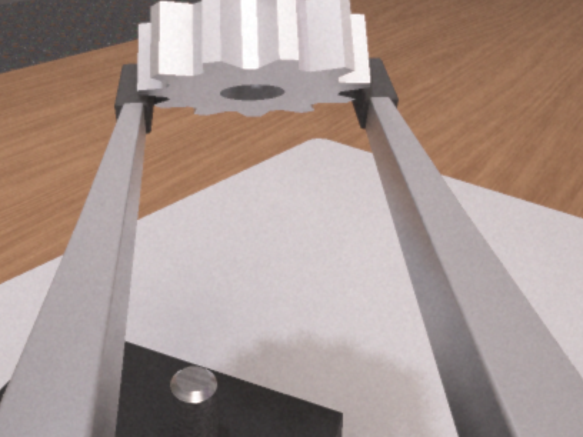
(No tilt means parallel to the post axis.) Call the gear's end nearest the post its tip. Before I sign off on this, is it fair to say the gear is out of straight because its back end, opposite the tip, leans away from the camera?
Yes
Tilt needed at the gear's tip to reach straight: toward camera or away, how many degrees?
Away, 32.1°
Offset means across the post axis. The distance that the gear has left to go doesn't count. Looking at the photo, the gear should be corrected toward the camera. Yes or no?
No
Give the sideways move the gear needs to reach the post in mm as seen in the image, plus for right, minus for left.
-16.9 mm
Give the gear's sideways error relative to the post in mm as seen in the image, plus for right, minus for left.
+16.9 mm
